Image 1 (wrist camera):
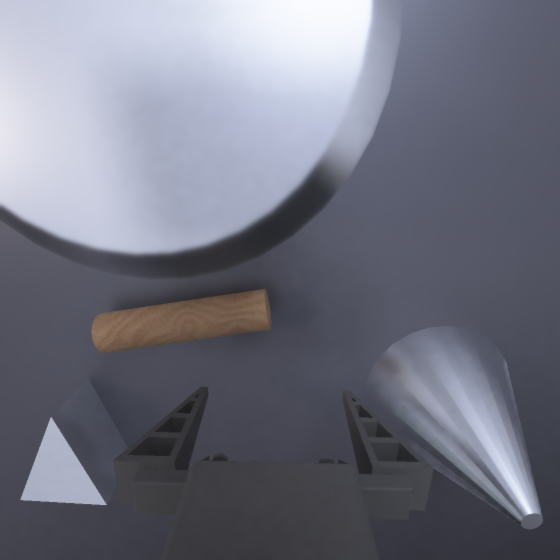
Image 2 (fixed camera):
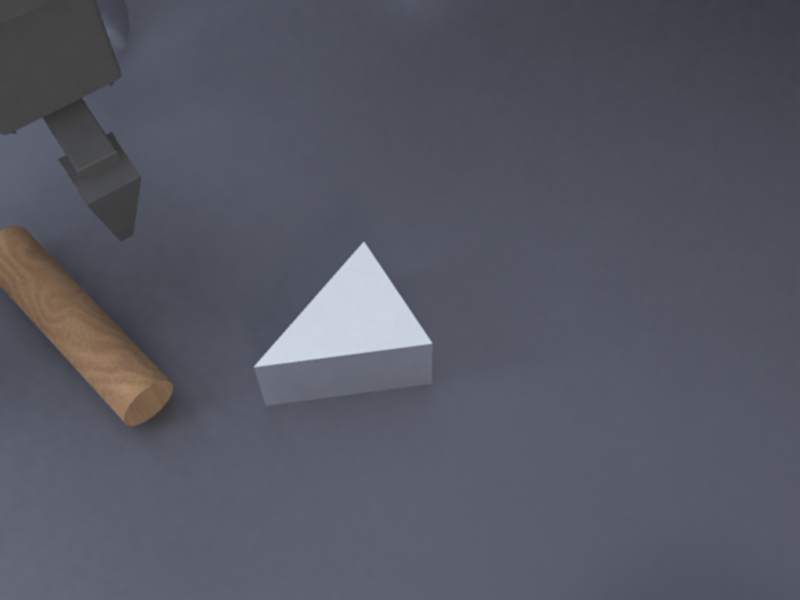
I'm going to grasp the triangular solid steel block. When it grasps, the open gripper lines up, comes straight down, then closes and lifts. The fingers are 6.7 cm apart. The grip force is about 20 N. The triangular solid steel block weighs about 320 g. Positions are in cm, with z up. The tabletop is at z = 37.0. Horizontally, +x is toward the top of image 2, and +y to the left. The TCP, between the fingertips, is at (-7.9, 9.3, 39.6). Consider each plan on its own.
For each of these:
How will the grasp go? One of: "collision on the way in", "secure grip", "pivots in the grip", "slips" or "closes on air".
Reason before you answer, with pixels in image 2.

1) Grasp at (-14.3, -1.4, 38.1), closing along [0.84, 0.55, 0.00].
Open fingertips: (321, 268) and (423, 409)
Their height above the table: 1.1 cm
Way in: clear.
The fingers overlap it by 2.2 cm from their tips.
Width at the pads: 3.9 cm
Once gripped, the pads press on it about 25° from head-on.
Weight: about 320 g
Center of mass: (353, 337), 0.7 cm horizontally from the middle of where it's gripped
The pads can hold that.
Answer: secure grip

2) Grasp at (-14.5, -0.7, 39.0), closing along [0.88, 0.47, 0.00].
Open fingertips: (307, 257) and (395, 409)
Their height above the table: 2.0 cm
Way in: clear.
The fingers overlap it by 1.3 cm from their tips.
Width at the pads: 3.3 cm
Once gripped, the pads press on it about 25° from head-on.
Weight: about 320 g
Center of mass: (353, 337), 0.1 cm horizontally from the middle of where it's gripped
The pads can hold that.
Answer: secure grip

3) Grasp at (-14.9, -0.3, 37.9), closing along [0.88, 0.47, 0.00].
Open fingertips: (297, 281) and (382, 432)
Their height above the table: 0.9 cm
Way in: clear.
The fingers overlap it by 2.3 cm from their tips.
Width at the pads: 2.9 cm
Once gripped, the pads press on it about 25° from head-on.
Weight: about 320 g
Center of mass: (353, 337), 0.6 cm horizontally from the middle of where it's gripped
The pads can hold that.
Answer: secure grip

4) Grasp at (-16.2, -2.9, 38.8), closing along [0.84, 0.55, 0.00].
Open fingertips: (359, 307) and (467, 457)
Their height above the table: 1.8 cm
Way in: a finger hits the triangular solid steel block at (351, 290).
Answer: collision on the way in

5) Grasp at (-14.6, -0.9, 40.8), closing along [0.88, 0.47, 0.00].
Open fingertips: (308, 234) and (400, 392)
Their height above the table: 3.8 cm
Way in: clear.
Between the pads: nothing. They close 0.5 cm short of it.
Answer: closes on air

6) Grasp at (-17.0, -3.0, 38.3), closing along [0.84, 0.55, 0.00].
Open fingertips: (362, 333) and (471, 484)
Their height above the table: 1.3 cm
Way in: a finger hits the triangular solid steel block at (353, 311).
Answer: collision on the way in
